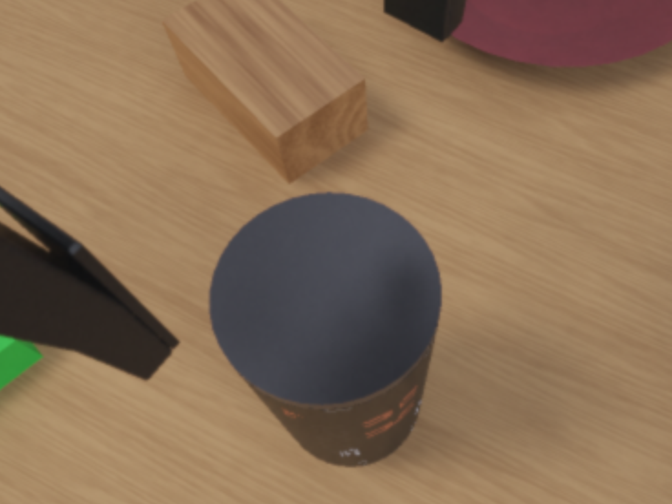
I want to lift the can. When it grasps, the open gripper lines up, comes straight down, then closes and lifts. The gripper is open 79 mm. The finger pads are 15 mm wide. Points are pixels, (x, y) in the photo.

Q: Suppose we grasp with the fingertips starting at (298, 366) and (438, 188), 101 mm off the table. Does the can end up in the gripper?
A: No.
